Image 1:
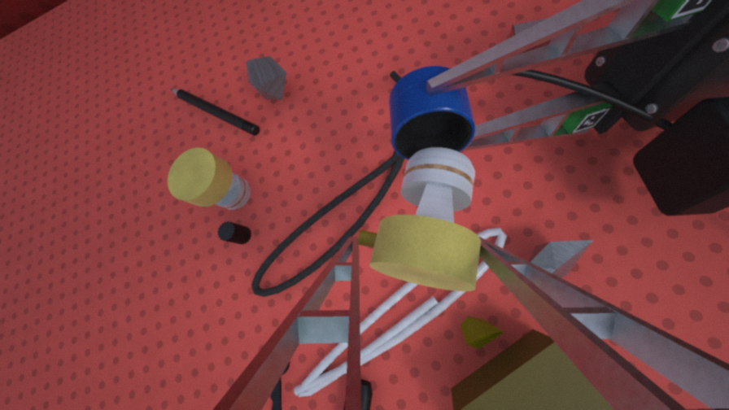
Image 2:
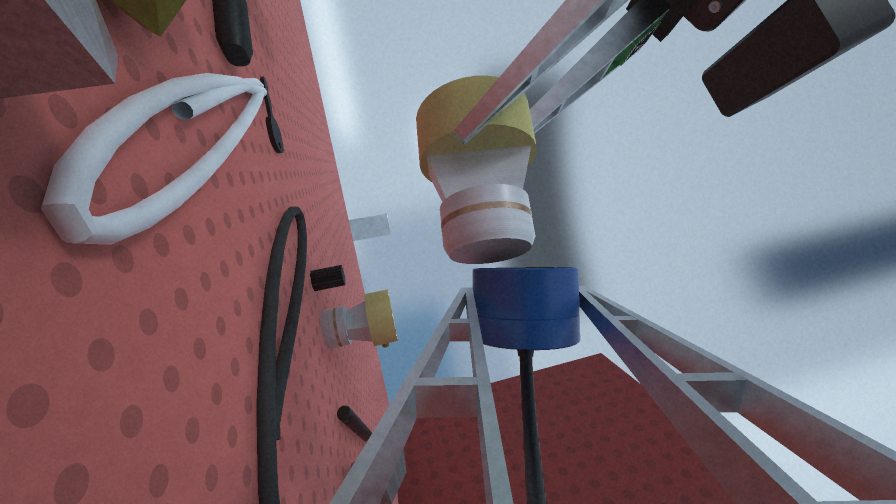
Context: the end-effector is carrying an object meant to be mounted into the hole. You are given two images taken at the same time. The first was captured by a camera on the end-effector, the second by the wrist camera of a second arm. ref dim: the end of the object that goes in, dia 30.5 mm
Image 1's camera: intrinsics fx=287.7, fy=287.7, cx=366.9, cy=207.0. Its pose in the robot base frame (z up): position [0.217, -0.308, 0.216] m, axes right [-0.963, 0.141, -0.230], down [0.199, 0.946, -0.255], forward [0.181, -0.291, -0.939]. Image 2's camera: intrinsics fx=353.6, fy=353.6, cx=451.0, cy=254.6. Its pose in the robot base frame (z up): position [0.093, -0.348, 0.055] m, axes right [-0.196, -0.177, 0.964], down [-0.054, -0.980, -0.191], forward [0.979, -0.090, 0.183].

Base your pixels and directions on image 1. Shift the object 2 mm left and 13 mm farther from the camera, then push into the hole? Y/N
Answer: No. That move goes the wrong way. Tilt the object's tail end 16 degrees right, pivoting on its tip. Move the object 2 mm left and 13 mm closer to the camera. Then slide it straight in.
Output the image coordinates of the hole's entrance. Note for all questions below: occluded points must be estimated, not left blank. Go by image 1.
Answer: (432, 139)
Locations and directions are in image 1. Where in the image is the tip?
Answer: (440, 164)
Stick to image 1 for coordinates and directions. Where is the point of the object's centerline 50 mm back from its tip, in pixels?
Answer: (421, 271)
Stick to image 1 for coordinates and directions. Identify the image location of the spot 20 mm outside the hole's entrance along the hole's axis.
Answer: (438, 178)
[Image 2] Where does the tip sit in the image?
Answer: (490, 252)
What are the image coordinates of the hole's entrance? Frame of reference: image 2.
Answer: (523, 267)
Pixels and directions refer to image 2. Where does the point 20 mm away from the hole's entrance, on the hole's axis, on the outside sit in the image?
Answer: (522, 209)
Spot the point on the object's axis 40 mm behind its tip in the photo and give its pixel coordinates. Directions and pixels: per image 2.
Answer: (475, 147)
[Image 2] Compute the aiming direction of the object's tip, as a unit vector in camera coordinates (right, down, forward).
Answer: [0.10, 0.95, -0.29]
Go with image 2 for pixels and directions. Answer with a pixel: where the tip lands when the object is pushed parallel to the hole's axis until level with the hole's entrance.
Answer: (490, 268)
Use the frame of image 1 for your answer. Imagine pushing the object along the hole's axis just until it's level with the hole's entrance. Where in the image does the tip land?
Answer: (439, 155)
